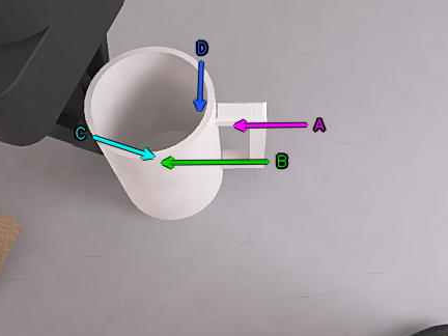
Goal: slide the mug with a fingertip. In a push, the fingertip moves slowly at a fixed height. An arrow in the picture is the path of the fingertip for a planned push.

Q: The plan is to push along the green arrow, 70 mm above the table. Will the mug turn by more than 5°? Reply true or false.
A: true
